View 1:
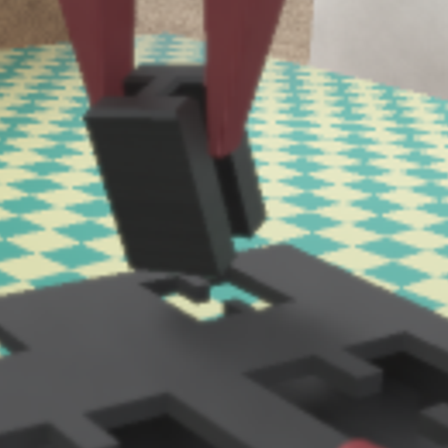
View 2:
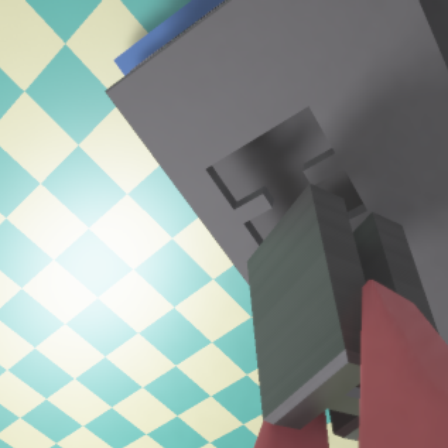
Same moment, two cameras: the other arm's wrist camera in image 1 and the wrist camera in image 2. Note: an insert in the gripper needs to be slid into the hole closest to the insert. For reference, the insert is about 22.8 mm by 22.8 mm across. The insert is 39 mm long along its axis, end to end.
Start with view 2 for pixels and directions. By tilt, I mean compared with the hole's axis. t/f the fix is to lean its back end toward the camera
true
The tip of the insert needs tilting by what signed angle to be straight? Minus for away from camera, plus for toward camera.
-15.8°
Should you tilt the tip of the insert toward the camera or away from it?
away
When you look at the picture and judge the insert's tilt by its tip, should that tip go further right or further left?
The tip should go further right.
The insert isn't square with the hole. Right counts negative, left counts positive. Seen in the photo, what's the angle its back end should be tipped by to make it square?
12.4°
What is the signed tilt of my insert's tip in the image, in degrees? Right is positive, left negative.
-12.4°
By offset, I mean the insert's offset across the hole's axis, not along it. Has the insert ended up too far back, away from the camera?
Yes
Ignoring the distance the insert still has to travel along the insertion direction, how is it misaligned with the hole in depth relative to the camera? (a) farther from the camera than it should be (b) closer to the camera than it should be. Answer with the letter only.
a
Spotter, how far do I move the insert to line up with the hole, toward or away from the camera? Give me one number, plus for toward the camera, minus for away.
+4 mm
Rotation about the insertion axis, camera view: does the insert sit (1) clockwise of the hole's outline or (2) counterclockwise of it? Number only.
2
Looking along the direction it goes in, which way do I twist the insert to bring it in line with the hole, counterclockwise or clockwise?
Twist it 25.6° clockwise.
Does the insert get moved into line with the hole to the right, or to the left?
left
